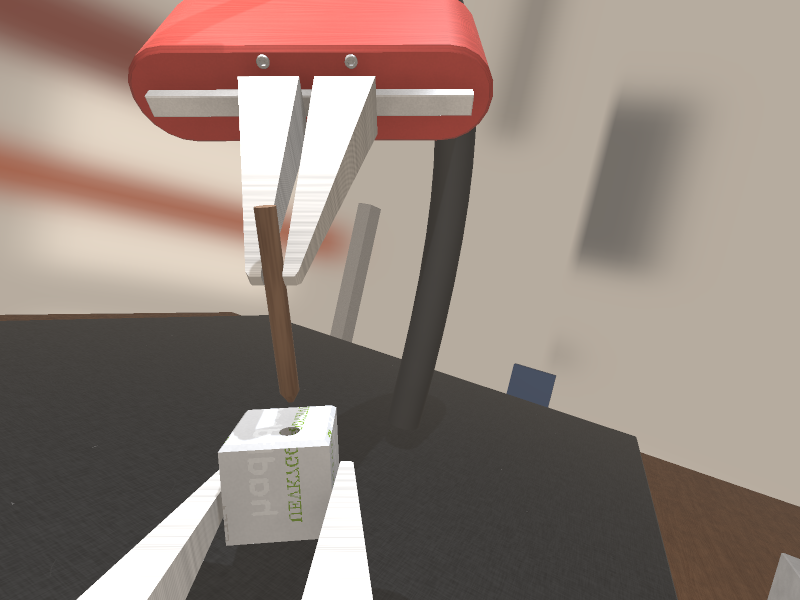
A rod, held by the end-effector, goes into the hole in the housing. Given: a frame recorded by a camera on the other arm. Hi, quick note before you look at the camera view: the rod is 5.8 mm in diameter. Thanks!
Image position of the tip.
(291, 401)
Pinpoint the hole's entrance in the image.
(289, 431)
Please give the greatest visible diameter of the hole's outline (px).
21 px
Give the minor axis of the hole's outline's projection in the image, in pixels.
8 px
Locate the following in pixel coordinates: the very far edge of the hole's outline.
(289, 427)
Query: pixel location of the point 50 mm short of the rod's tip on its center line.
(269, 237)
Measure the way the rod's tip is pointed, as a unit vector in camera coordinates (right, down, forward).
[0.04, 0.95, 0.31]
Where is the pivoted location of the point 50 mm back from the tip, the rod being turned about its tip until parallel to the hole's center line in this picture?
(280, 234)
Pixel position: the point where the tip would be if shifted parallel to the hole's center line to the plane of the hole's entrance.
(292, 426)
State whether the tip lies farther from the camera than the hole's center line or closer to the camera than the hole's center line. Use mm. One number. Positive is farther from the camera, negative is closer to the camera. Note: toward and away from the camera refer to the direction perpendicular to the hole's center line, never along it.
3.4
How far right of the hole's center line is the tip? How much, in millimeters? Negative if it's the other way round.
1.0
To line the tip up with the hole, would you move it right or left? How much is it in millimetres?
left, 1.0 mm
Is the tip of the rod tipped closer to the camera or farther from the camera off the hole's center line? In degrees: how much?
farther, 10°
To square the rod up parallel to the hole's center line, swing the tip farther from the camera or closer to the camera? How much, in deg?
closer, 10°
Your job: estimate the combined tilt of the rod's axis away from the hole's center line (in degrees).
11°
